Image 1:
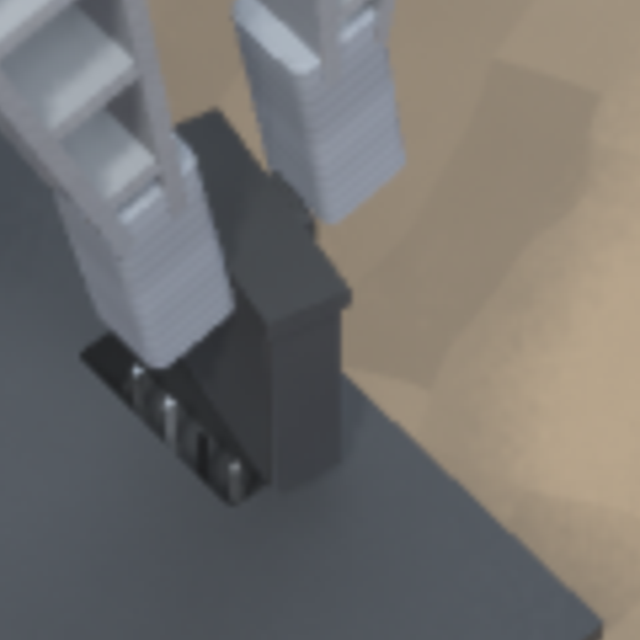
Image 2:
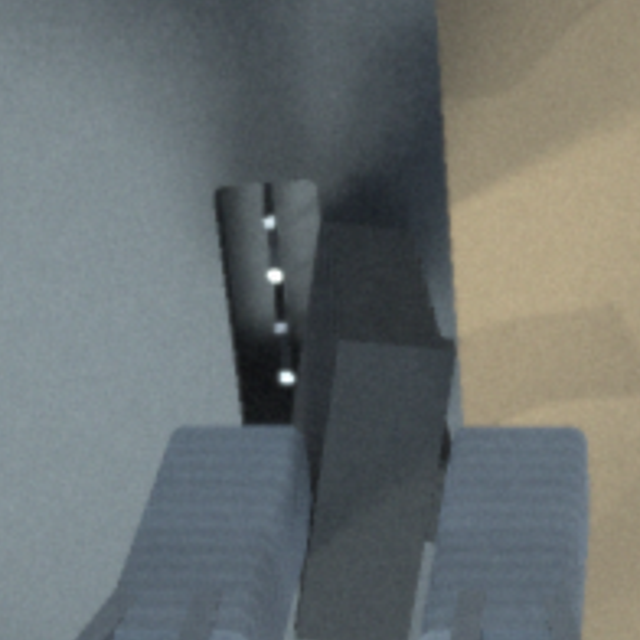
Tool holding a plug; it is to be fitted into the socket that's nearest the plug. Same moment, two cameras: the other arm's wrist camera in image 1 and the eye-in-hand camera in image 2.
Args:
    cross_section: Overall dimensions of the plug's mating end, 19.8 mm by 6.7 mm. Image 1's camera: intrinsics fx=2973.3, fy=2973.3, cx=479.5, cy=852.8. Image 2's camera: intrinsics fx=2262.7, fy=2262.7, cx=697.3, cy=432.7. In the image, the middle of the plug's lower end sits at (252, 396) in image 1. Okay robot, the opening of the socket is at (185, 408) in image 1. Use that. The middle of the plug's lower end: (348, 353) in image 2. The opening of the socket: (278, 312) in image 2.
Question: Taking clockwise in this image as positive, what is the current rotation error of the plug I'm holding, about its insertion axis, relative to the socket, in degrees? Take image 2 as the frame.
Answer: +13°

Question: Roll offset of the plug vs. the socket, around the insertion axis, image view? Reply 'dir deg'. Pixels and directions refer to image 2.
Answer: cw 13

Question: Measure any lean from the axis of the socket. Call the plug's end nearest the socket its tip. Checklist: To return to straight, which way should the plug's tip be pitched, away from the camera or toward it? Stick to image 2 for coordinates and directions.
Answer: The tip should be pitched 5° toward the camera.

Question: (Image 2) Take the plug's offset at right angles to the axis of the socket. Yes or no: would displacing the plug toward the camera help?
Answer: Yes

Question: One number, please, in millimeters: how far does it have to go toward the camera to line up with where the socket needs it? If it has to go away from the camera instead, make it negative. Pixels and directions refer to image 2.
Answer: +3.1 mm

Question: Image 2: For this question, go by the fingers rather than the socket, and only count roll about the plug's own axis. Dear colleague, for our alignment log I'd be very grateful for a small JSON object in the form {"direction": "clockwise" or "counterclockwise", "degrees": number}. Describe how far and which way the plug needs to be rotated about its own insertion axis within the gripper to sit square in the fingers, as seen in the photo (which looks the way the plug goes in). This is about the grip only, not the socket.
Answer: {"direction": "counterclockwise", "degrees": 12}

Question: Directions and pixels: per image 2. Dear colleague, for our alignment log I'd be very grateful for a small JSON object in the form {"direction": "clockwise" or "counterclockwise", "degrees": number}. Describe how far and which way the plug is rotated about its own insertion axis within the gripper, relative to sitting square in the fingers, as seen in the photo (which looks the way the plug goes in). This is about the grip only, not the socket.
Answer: {"direction": "clockwise", "degrees": 12}

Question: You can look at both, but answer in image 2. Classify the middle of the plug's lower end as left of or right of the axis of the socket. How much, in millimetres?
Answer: 4.7 mm right

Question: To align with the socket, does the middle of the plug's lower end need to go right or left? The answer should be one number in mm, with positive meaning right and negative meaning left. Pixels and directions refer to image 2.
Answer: -4.7
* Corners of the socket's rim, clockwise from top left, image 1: (75, 354), (139, 310), (296, 463), (232, 510)
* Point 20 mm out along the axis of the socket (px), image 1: (179, 262)
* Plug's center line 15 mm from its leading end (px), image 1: (245, 275)
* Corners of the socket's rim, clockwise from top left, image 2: (211, 187), (315, 179), (340, 428), (243, 437)
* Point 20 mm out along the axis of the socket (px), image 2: (286, 464)
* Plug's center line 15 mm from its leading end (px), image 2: (365, 448)
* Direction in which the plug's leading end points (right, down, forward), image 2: [-0.21, -0.45, 0.87]
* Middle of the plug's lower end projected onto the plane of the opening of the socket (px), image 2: (348, 345)
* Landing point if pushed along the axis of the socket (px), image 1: (252, 403)

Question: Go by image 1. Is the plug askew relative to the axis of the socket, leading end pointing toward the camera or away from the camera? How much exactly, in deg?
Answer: 5 degrees toward

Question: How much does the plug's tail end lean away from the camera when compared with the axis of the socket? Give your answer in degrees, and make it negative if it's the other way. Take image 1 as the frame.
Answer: 5
